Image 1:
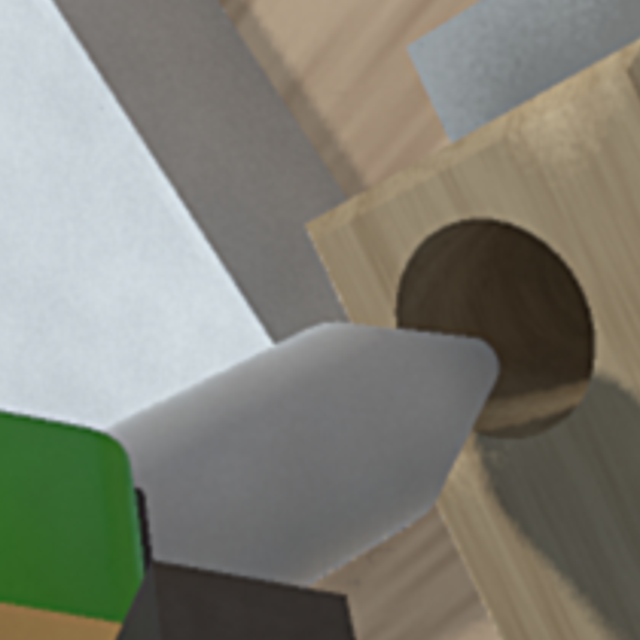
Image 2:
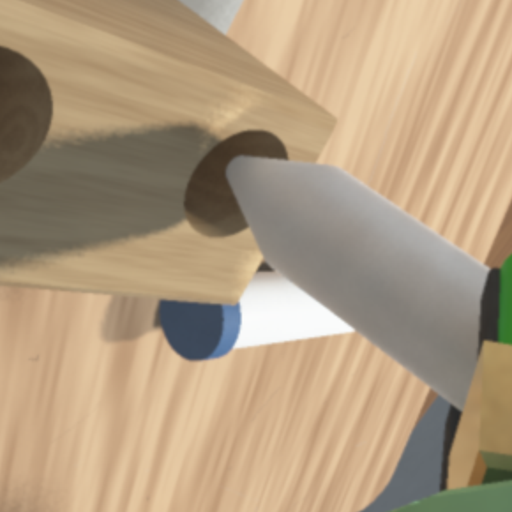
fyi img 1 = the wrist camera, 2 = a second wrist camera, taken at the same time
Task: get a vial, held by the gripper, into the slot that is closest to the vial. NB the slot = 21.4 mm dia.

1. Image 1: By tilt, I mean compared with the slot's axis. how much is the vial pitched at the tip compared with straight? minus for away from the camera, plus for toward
+3°

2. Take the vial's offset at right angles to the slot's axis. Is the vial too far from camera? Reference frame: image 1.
Yes

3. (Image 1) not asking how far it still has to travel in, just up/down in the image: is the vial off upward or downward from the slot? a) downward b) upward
a

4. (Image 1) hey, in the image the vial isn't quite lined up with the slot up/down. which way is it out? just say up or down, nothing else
down
